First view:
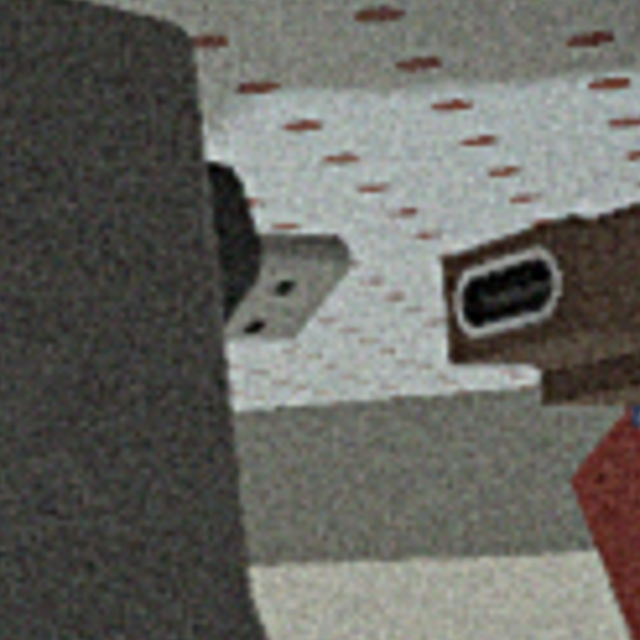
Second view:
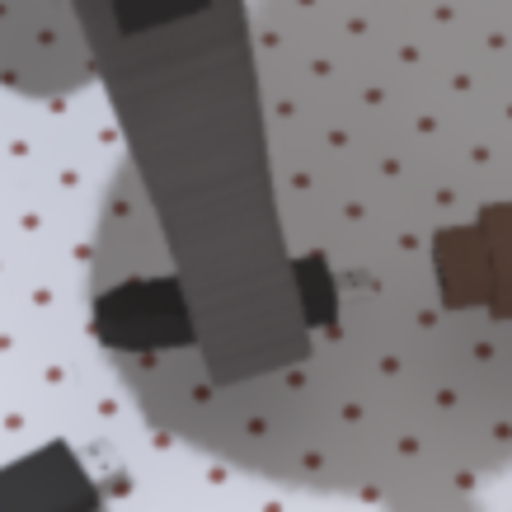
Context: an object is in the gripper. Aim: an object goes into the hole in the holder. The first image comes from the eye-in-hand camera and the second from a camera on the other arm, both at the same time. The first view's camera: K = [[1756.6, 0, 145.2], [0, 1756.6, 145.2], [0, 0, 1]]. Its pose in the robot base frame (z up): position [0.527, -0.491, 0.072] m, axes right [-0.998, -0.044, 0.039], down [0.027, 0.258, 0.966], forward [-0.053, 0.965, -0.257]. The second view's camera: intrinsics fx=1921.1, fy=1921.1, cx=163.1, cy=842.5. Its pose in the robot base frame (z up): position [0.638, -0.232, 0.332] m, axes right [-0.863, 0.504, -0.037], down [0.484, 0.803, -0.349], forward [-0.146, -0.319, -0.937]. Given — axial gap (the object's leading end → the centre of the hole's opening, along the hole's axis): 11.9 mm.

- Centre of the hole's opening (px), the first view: [506, 293]
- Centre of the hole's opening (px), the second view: [439, 270]
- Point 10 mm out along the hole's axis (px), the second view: [381, 278]

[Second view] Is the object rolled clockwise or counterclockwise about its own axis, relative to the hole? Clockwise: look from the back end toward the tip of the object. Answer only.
Counterclockwise
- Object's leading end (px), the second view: [371, 283]

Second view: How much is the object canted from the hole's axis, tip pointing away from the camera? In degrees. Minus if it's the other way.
0

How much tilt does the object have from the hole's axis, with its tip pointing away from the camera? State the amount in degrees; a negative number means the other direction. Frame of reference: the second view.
0
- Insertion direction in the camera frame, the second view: [0.99, -0.14, 0.01]
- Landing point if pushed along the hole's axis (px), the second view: [440, 273]
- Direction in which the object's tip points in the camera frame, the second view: [0.99, -0.14, 0.02]
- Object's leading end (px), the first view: [317, 289]
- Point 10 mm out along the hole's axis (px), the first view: [355, 286]
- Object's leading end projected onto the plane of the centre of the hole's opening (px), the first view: [498, 297]
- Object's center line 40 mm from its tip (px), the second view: [141, 315]

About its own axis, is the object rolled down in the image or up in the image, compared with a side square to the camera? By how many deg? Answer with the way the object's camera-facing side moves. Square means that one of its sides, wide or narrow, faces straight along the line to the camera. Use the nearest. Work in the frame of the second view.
Can't tell exactly from this view: probably between 6 degrees up and 38 degrees down. I'd look again from closer, or from another side.
